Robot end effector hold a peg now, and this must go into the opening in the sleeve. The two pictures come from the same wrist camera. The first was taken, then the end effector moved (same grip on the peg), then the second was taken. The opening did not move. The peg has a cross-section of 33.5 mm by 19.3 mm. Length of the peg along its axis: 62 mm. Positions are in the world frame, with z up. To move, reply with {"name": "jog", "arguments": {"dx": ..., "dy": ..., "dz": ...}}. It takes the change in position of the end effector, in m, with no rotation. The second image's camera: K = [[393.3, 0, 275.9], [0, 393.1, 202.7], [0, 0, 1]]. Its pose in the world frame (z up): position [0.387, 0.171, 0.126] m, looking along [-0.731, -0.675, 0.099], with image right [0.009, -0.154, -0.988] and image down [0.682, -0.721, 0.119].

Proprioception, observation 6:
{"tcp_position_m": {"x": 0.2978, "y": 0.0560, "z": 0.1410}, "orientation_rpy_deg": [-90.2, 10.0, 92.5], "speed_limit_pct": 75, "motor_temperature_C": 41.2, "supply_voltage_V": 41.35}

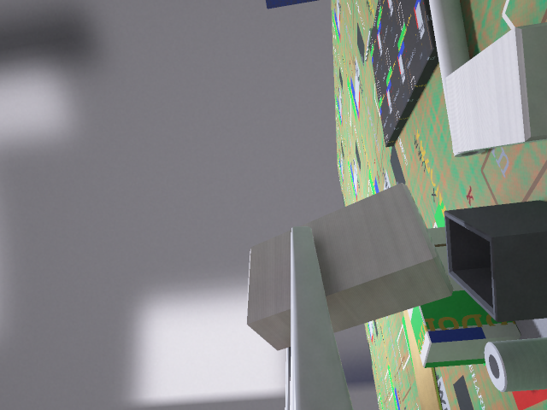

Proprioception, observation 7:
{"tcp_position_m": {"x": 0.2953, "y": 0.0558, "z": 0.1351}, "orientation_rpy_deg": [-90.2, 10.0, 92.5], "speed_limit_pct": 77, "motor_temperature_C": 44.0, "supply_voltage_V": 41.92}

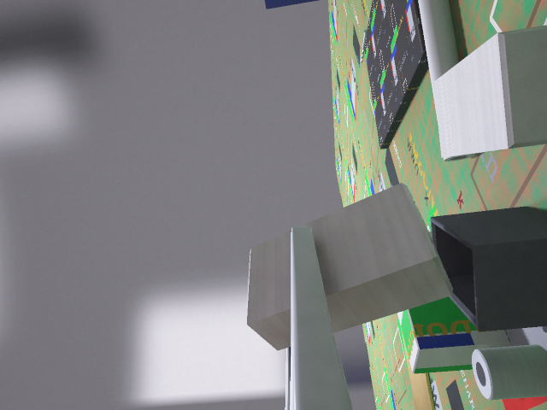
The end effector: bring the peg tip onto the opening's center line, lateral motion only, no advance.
{"name": "jog", "arguments": {"dx": 0.0021, "dy": -0.0152, "dz": 0.0000}}
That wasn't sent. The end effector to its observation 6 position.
{"name": "jog", "arguments": {"dx": 0.0025, "dy": 0.0002, "dz": 0.0059}}
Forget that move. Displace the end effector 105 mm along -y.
{"name": "jog", "arguments": {"dx": 0.0000, "dy": -0.1050, "dz": 0.0000}}
